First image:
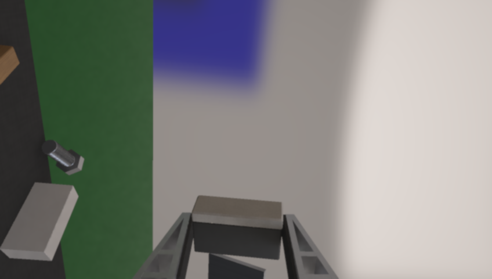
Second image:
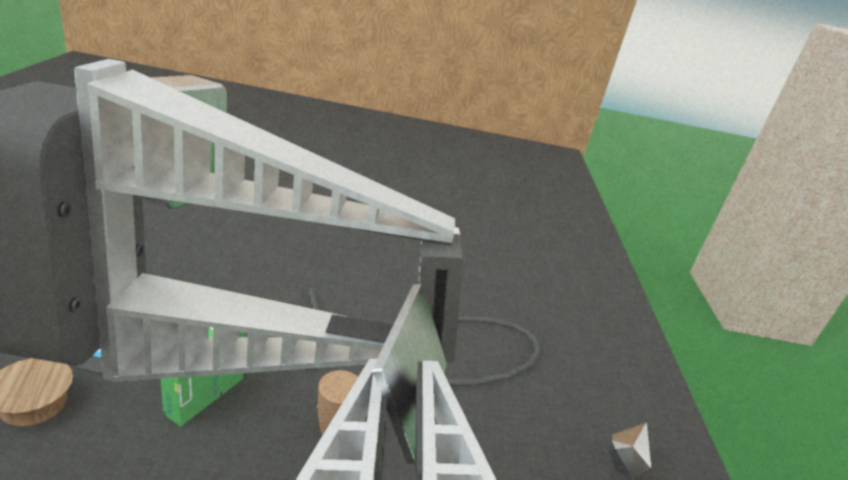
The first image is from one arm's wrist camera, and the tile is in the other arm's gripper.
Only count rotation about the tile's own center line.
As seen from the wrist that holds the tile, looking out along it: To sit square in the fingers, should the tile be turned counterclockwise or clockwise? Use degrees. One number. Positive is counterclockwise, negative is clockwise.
-19
